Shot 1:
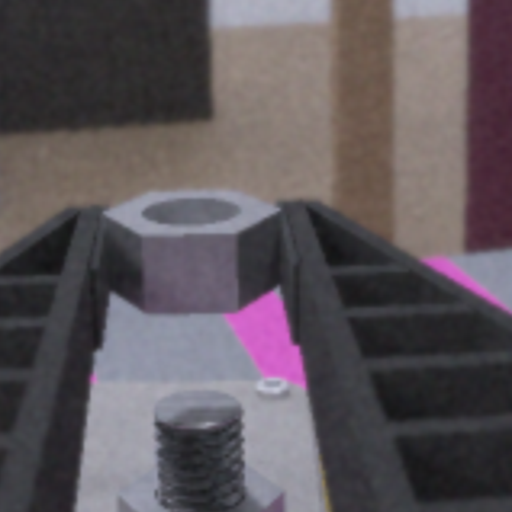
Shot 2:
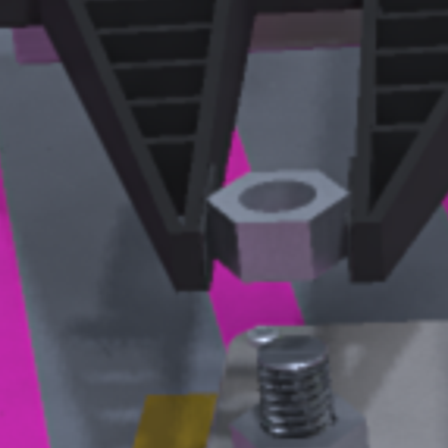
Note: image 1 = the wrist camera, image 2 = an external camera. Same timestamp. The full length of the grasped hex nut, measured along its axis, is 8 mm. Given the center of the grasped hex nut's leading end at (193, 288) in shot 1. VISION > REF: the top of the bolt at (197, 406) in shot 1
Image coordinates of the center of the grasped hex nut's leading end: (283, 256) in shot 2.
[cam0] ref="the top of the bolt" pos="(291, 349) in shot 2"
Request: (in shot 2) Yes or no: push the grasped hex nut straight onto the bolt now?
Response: Yes. It's lined up and straight, so slide it straight on.
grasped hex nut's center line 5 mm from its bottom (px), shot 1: (192, 243)
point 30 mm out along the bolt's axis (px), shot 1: (189, 137)
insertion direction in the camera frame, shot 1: [0.03, 0.98, 0.19]
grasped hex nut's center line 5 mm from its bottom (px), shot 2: (279, 221)
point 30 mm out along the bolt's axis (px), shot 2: (272, 138)
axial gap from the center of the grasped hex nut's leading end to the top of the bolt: 13.6 mm
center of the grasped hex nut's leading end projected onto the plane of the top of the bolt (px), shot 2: (291, 350)
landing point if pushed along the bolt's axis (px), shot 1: (197, 406)

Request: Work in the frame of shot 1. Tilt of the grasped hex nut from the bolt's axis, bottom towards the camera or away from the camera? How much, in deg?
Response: 0°
